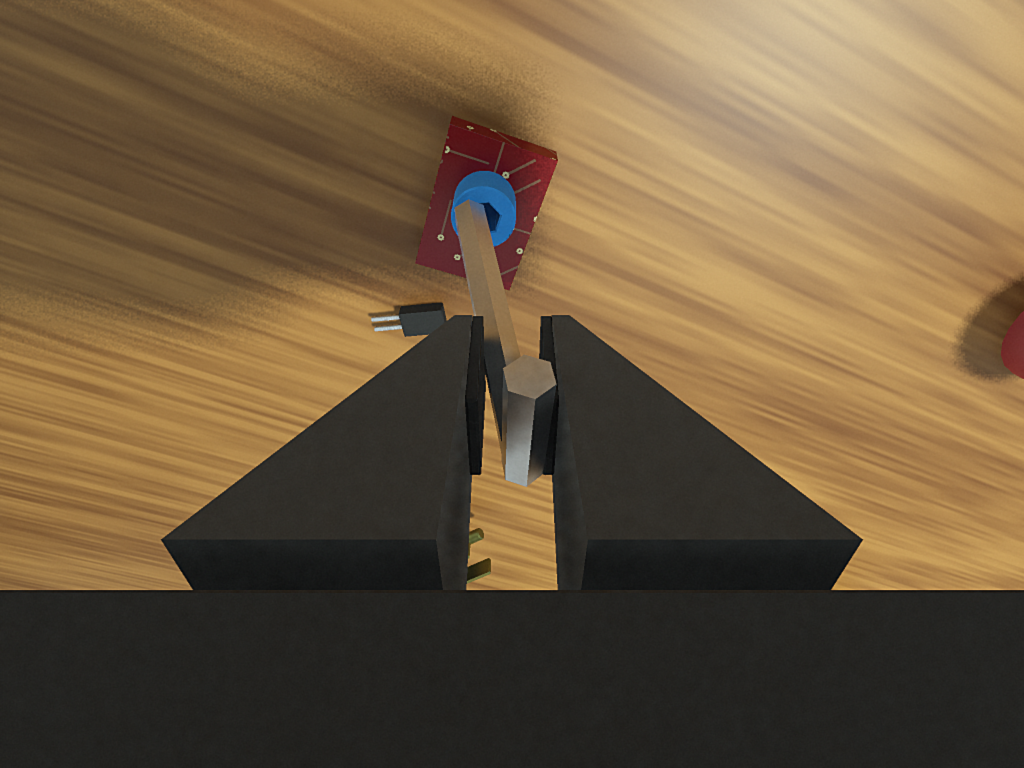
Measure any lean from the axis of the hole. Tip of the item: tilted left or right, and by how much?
Left by 13°

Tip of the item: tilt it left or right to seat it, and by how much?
Right by 13°

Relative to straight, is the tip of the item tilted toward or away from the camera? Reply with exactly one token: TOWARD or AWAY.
TOWARD

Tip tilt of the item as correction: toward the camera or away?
As correction, the tip should be tilted 13° away from the camera.

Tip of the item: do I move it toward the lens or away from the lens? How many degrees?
Away from the lens, 13°

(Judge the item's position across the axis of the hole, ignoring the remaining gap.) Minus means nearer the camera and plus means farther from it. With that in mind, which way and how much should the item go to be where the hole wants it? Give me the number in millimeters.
+1.7 mm

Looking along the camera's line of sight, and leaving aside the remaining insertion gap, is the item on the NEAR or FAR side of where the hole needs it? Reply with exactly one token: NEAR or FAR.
NEAR

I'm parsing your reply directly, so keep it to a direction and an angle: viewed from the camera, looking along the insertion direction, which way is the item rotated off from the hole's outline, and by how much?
counterclockwise 18°

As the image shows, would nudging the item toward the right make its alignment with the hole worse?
No

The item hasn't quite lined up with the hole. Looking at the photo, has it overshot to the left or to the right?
It has overshot to the left.
